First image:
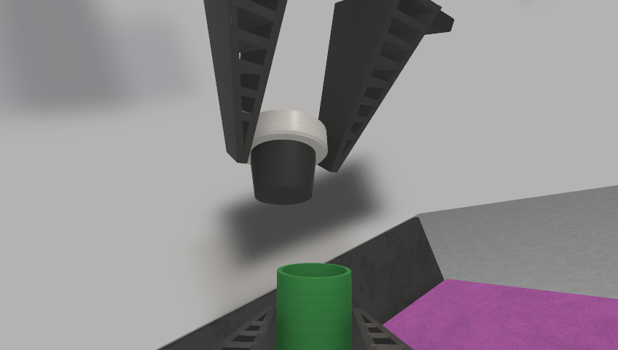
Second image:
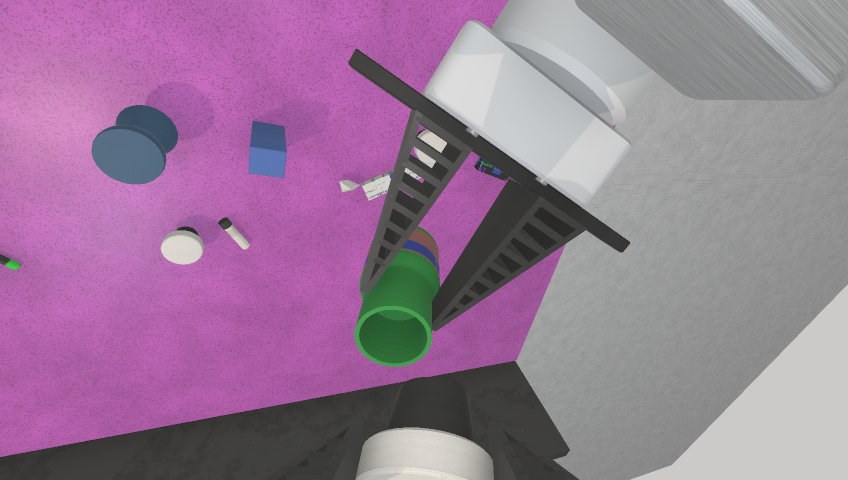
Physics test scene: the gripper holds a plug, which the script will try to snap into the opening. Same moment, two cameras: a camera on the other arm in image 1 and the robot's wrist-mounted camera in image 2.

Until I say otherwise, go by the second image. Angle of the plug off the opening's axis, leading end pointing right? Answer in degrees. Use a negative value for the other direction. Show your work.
Leading end at (433, 395)
20 mm back along its center line: (426, 461)
If it were straight, that would be at (433, 452)
The difference has a component of 6.0 px left
At about 3.5 px/mm, that's 6.0 / 3.5 = 1.7 mm
Its rear end leans asin(1.7 / 20) = 5° that way, so its leading end points right
So: +5

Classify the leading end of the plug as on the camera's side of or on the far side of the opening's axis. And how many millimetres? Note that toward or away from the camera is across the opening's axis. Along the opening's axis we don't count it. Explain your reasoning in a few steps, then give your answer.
The second image: leading end at (433, 395), opening at (393, 337)
The first image: leading end at (283, 196), opening at (314, 269)
Let g be the gap along the axis, d the offset away from the second image's camera, and s the offset to the right in the second image
s ≈ 15.8 mm
In the second image it looks 16.9 mm out along the axis: 0.65 g + 0.76 d - 0.06 s = 16.9
In the first image it looks 27.6 mm out along the axis: 0.98 g + 0.17 d - 0.1 s = 27.6
Solving: g = 30.2 mm, d = -2.3 mm
So: Camera's side, 2.3 mm

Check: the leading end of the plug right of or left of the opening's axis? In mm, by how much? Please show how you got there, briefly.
Leading end at (433, 395), opening at (393, 337)
Gap along the axis ≈ 30.2 mm
Pushed straight in, it lands at (432, 334)
Its miss has a component of 39.5 px right
Scale that way ≈ 2.5 px/mm
Offset = 39.5 / 2.5 = 15.8 mm
So: Right, 15.8 mm

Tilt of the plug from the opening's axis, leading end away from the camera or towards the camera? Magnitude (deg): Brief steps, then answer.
If it were straight, the plug would be seen about 48° from end-on
It's seen about 63° from end-on
Its rear end leans 63 - 48 = 15° away from the camera, so its leading end points towards the camera
So: Towards, 15 deg
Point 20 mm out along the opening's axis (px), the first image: (314, 221)
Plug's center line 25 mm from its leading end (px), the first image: (283, 142)
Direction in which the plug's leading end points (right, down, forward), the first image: [0.04, 0.92, -0.38]
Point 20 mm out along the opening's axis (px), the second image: (388, 375)
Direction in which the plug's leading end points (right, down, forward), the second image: [0.12, -0.64, 0.76]
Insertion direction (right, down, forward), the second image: [0.02, -0.44, 0.90]
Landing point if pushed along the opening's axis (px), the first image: (282, 274)
